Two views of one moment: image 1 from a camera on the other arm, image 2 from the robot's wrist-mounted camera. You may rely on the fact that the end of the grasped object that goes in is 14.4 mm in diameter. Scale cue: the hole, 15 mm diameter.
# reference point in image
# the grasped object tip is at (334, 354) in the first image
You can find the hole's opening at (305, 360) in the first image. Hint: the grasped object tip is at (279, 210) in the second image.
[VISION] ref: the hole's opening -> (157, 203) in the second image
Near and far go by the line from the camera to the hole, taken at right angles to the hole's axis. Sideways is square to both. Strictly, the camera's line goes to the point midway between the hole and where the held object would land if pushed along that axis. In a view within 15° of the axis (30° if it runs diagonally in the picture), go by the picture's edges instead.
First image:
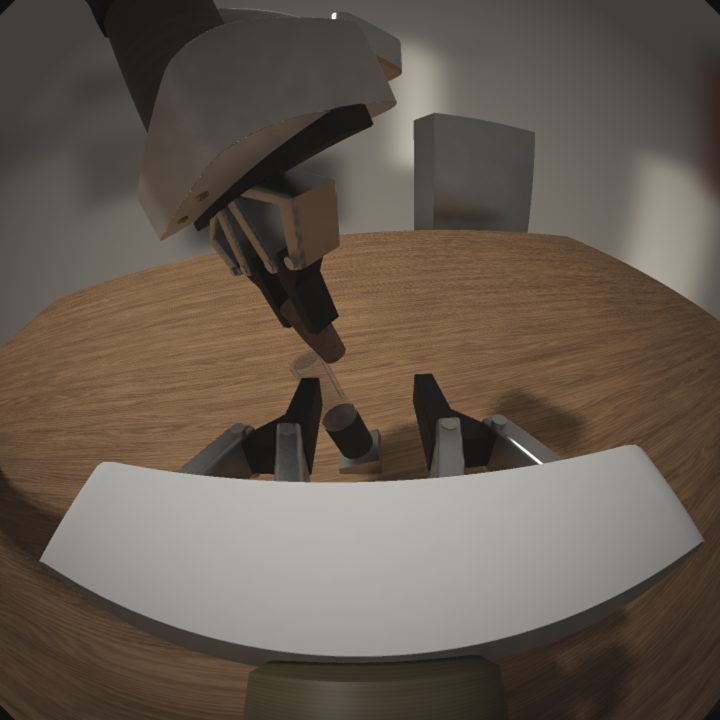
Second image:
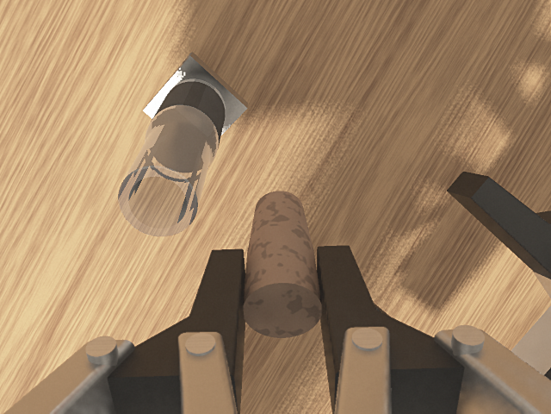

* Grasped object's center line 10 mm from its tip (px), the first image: (323, 339)
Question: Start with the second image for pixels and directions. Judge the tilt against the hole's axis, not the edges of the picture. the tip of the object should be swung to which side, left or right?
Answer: right
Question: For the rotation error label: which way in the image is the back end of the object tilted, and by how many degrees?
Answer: Right, 2°
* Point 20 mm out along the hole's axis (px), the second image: (141, 243)
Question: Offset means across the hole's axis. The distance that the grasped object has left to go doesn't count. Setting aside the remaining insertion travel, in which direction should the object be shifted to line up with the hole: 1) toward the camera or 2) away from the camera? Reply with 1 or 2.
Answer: 2
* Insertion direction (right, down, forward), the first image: [0.36, 0.77, 0.53]
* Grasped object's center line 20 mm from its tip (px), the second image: (281, 267)
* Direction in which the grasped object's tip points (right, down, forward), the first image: [0.46, 0.66, 0.59]
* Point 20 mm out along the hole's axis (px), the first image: (289, 331)
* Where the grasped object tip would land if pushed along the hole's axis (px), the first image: (343, 370)
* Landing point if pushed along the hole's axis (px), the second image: (278, 192)
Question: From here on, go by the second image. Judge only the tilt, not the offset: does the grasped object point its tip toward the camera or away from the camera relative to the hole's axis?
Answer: Toward
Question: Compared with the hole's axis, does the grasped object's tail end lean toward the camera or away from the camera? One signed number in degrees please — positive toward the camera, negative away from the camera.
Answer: -9
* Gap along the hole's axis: 0.0102 m
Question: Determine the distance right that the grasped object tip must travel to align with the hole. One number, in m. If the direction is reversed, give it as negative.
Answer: -0.0299
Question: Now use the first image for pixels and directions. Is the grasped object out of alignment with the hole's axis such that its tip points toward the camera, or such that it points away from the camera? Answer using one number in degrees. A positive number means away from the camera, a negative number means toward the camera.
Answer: +4
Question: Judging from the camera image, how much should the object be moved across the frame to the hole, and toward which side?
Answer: 14.3 mm toward the left
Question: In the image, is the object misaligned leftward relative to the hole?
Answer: No
